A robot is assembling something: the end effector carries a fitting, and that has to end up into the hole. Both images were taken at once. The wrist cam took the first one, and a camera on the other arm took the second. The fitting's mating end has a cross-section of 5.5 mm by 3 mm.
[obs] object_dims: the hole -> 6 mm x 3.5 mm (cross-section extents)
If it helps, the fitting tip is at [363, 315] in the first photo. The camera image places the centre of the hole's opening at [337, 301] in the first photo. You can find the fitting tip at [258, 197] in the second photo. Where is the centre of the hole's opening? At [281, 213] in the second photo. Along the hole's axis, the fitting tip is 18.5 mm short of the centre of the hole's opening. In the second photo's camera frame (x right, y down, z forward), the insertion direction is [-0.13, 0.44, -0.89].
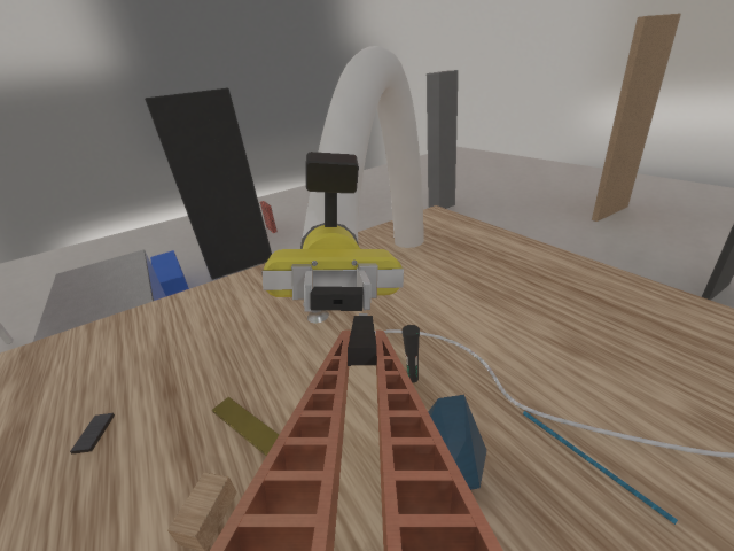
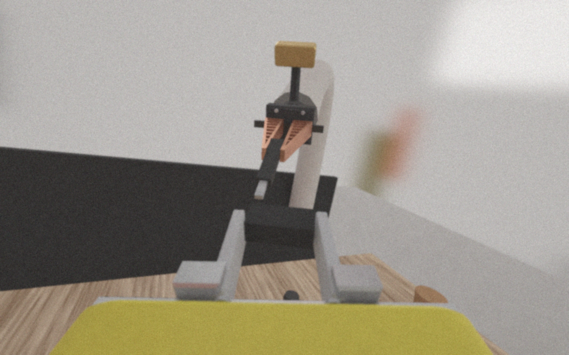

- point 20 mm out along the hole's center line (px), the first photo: [335, 311]
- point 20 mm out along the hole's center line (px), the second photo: [285, 195]
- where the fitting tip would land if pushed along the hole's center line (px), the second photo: [251, 213]
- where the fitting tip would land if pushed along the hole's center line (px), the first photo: [363, 305]
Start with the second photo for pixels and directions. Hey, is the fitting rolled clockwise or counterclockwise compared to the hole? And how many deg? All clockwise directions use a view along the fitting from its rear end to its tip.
Hard to tell from this view: somewhere between 22° clockwise and 8° counterclockwise. I'd look again from closer, or from another side.
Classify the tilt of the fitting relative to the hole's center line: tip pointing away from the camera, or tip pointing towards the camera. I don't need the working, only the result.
away
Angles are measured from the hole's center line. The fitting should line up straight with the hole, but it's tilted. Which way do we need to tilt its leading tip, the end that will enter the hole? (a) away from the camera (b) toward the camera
b
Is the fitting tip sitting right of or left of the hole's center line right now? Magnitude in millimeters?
left, 16.5 mm
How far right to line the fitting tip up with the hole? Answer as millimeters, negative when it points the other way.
16.5
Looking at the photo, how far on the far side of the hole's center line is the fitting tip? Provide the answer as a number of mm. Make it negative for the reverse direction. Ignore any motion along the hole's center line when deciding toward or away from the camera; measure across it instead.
7.2
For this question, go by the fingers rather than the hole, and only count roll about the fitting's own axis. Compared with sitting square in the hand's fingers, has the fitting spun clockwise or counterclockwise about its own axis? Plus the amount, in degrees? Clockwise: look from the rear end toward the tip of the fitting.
Unclear from this view: somewhere between 12° clockwise and 18° counterclockwise. A closer look or another angle would help.
